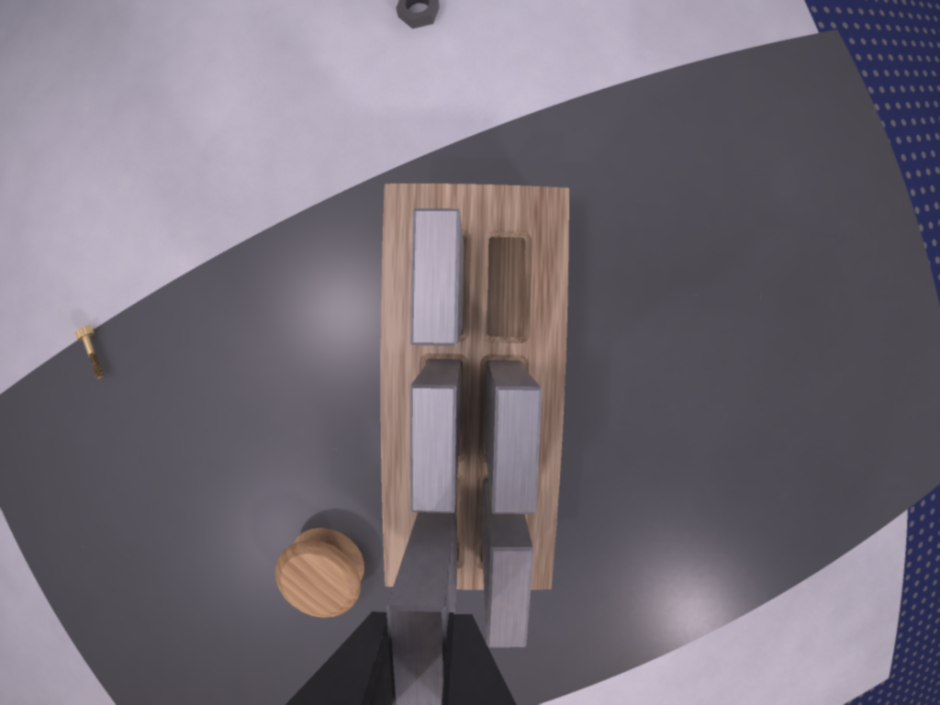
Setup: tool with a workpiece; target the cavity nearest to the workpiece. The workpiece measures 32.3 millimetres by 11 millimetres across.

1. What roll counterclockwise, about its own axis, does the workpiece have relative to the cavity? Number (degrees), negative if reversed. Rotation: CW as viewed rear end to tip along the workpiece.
1
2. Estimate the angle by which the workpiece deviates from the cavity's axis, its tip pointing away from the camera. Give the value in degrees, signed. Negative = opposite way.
5
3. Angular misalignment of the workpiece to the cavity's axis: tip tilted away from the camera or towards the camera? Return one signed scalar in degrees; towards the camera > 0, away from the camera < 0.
-5
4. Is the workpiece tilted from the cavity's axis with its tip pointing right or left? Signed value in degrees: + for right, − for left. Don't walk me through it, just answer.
1
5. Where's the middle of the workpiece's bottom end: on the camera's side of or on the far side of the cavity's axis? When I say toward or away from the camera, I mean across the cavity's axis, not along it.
Far side
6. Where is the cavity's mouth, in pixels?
[442, 522]
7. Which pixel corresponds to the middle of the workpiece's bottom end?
[440, 537]
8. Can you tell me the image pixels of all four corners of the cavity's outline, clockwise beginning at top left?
[424, 477], [460, 478], [459, 564], [425, 563]
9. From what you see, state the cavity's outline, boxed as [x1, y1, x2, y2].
[424, 477, 460, 564]
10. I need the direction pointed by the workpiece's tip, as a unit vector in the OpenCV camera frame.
[0.00, 0.00, 1.00]
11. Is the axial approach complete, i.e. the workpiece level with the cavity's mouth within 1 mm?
No
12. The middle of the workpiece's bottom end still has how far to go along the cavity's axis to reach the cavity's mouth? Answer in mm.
9.9 mm
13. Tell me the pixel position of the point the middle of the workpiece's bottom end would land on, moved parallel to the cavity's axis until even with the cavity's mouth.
[442, 525]
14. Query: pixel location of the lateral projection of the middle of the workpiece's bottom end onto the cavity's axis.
[440, 534]
